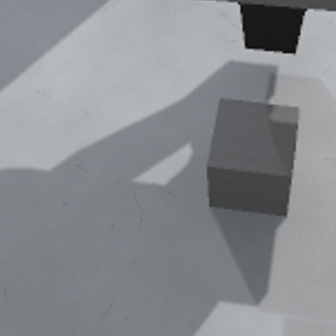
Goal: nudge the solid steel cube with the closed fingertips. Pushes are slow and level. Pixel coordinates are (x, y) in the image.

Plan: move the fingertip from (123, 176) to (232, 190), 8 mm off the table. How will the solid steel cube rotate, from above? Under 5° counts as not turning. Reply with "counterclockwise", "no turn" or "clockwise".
counterclockwise

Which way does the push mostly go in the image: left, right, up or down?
right
